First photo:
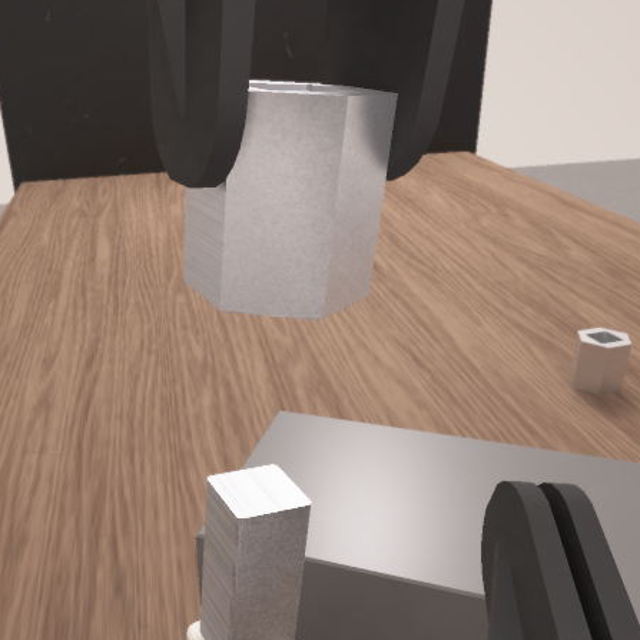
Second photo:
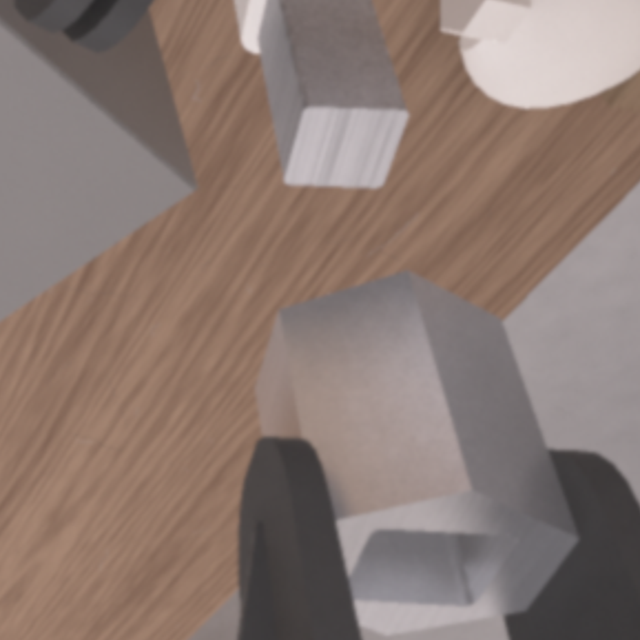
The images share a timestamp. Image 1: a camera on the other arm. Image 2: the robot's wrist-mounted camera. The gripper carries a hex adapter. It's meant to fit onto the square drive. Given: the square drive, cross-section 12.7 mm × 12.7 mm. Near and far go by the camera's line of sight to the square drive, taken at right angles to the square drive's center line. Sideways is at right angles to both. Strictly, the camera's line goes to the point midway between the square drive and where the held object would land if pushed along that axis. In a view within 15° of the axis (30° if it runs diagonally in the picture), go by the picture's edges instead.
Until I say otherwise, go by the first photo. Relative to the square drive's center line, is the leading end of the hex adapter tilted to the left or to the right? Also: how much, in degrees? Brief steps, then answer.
Leading end at (275, 290)
20 mm back along its center line: (287, 144)
If it were straight, that would be at (287, 143)
The difference has a component of 0.1 px to the left
At about 7.62 px/mm, that's 0.1 / 7.62 = 0.0 mm
Its tail end leans asin(0.0 / 20) = 0° that way
So: 0 deg
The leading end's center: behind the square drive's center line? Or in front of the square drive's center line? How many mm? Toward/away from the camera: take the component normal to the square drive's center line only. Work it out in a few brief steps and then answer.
The first photo: leading end at (275, 290), square drive at (258, 490)
The second photo: leading end at (372, 352), square drive at (344, 148)
Let g be the gap along the axis, d the offset away from the first photo's camera, and s the offset to the right in the first photo
s ≈ 0.0 mm
In the first photo it looks 28.5 mm out along the axis: 0.85 g + 0.53 d = 28.5
In the second photo it looks -2.3 mm across the axis (right is positive): -0.79 d - 0.61 s = -2.3
Solving: g = 31.7 mm, d = 2.9 mm
So: 2.9 mm behind
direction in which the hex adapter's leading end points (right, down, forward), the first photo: [-0.05, 0.90, 0.43]
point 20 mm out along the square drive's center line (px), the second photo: (372, 261)
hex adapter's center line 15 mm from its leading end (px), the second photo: (399, 465)
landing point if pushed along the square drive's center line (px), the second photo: (328, 163)
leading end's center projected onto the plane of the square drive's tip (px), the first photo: (258, 480)
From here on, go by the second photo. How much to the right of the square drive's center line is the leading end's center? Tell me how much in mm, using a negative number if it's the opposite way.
-2.3
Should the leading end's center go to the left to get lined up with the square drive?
no
